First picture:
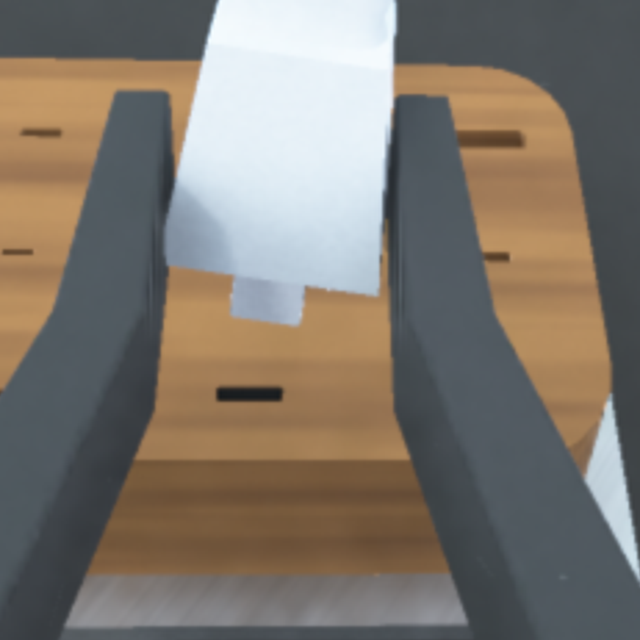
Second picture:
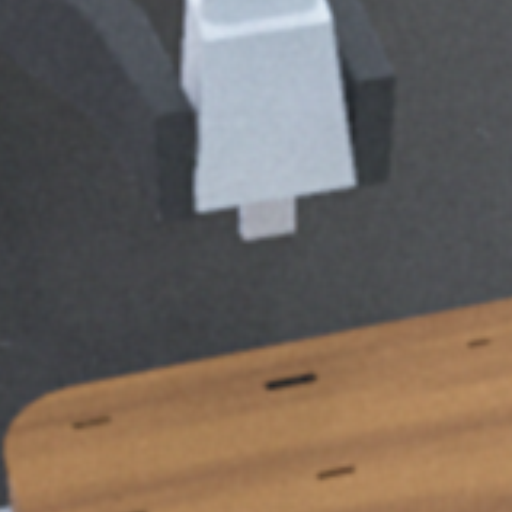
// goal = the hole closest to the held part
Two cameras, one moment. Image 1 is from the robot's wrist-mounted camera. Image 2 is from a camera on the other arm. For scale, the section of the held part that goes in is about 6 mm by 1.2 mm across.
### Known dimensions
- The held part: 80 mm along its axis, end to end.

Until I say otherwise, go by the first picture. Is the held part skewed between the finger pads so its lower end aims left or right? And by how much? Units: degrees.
5° left
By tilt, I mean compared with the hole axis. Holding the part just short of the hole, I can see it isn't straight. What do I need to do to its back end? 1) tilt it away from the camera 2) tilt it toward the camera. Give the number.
2
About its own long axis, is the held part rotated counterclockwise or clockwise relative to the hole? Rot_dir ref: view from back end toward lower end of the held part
Clockwise
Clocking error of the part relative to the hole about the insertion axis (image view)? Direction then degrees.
CW 6 deg
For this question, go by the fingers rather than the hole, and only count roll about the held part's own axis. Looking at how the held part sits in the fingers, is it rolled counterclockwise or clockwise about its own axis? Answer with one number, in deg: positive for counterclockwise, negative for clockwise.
-6
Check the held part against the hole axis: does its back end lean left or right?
Right
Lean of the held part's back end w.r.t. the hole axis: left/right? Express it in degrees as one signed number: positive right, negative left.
5
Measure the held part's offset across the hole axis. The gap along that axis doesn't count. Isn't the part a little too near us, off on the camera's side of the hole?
Yes
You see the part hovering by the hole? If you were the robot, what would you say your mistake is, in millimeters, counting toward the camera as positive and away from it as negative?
+4.5 mm
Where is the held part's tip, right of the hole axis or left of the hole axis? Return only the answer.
Right
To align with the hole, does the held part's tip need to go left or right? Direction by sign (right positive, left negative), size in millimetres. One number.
-1.4
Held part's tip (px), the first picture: [265, 316]
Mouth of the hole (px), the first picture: [249, 394]
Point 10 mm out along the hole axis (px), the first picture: [249, 334]
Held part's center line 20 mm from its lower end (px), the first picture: [288, 140]
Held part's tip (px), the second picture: [268, 231]
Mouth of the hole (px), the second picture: [290, 381]
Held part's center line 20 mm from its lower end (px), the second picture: [262, 94]
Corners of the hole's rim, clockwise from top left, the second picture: [263, 382], [313, 372], [318, 380], [267, 391]
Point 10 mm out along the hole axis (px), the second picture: [292, 316]
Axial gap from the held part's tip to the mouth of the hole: 19.2 mm
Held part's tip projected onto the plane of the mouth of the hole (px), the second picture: [266, 361]
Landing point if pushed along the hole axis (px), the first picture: [265, 436]
